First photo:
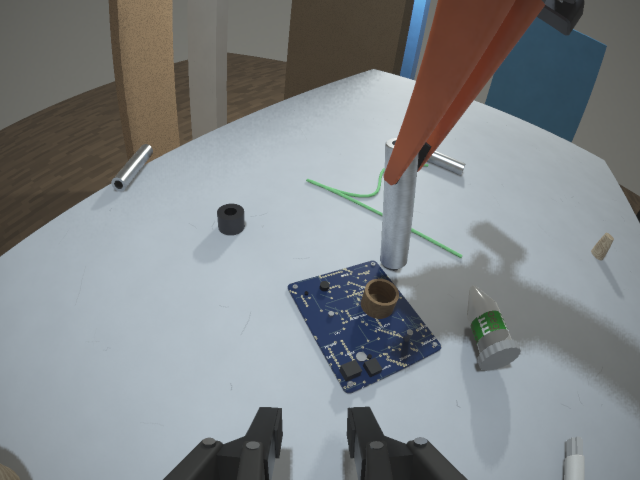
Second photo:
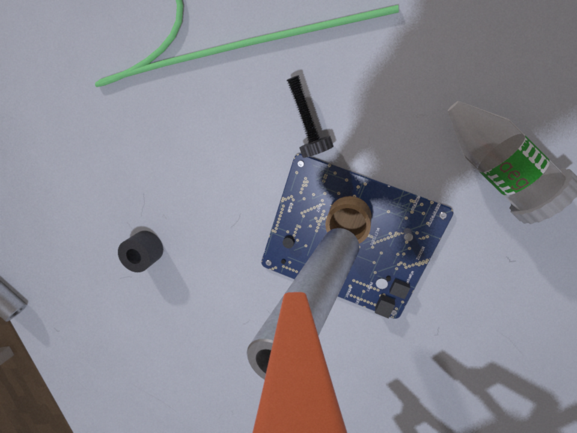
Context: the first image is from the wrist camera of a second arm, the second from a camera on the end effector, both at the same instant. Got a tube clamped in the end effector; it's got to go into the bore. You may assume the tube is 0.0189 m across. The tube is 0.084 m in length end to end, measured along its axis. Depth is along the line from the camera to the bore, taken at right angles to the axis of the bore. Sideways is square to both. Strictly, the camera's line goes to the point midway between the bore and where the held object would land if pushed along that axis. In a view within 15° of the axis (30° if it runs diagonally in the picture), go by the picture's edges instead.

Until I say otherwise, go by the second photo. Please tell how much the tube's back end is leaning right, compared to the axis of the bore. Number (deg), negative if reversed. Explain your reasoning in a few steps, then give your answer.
Tip at (341, 245)
30 mm back along its center line: (323, 275)
If it were straight, that would be at (334, 272)
The difference has a component of 10.1 px left
At about 2.3 px/mm, that's 10.1 / 2.3 = 4.4 mm
Its back end leans asin(4.4 / 30) = 8° that way, so its tip points right
So: -8
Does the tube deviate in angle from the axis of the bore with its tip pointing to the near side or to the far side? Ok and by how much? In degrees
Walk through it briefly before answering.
Tip at (341, 245)
30 mm back along its center line: (323, 275)
If it were straight, that would be at (334, 272)
The difference has a component of 6.7 px to the far side
At about 2.01 px/mm, that's 6.7 / 2.01 = 3.3 mm
Its back end leans asin(3.3 / 30) = 6° that way, so its tip points to the near side
So: Near side, 6°
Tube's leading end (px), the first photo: (393, 259)
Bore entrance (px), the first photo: (382, 291)
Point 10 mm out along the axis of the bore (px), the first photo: (385, 282)
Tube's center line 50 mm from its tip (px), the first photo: (399, 196)
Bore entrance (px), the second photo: (347, 225)
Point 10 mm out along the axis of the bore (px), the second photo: (346, 231)
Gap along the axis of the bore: 32.1 mm
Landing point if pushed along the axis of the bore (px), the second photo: (346, 223)
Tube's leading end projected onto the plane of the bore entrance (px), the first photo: (382, 290)
